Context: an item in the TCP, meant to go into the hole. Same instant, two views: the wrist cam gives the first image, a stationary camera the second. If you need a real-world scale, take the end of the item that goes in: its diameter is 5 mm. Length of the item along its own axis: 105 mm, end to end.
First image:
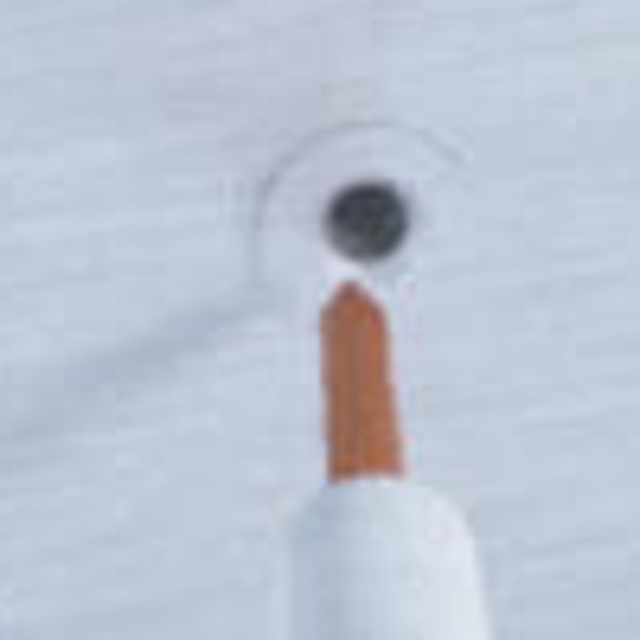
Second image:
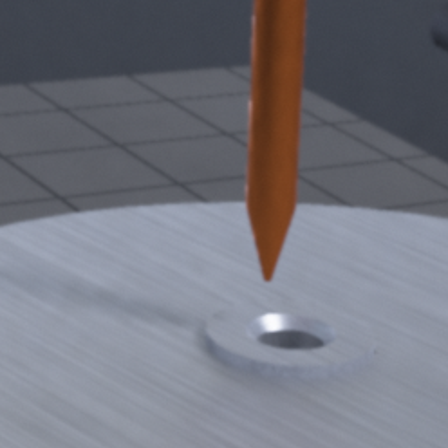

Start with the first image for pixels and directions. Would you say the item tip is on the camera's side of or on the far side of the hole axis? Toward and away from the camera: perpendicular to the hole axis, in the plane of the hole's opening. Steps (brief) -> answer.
The first image: tip at (348, 281), hole at (368, 230)
The second image: tip at (267, 280), hole at (291, 331)
Let g be the gap along the axis, d the offset away from the first image's camera, and s the offset to the right in the first image
s ≈ -2.7 mm
In the first image it looks 3.0 mm out along the axis: 0.45 g + 0.89 d + 0.01 s = 3.0
In the second image it looks 4.8 mm out along the axis: 0.92 g - 0.32 d - 0.21 s = 4.8
Solving: g = 4.9 mm, d = 0.9 mm
So: far side
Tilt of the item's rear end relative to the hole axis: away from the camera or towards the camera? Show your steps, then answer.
Tip at (348, 281)
30 mm back along its center line: (365, 471)
If it were straight, that would be at (420, 488)
The difference has a component of 32.4 px towards the camera
At about 13.49 px/mm, that's 32.4 / 13.49 = 2.4 mm
Its rear end leans asin(2.4 / 30) = 5° that way, so its tip points away from the camera
So: towards
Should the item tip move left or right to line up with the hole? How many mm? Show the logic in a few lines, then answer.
Tip at (348, 281), hole at (368, 230)
Gap along the axis ≈ 4.9 mm
Pushed straight in, it lands at (339, 253)
Its miss has a component of 35.5 px left
Scale that way ≈ 13.26 px/mm
Offset = 35.5 / 13.26 = 2.7 mm
So: right, 2.7 mm
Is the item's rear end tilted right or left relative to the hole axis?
left
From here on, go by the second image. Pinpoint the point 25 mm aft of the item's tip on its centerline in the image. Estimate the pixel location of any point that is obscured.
(279, 27)
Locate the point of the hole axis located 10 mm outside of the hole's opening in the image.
(299, 237)
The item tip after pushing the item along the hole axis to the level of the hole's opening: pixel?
(263, 326)
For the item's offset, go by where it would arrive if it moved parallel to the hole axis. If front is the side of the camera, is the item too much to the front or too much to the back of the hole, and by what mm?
Too much to the back, 0.7 mm.
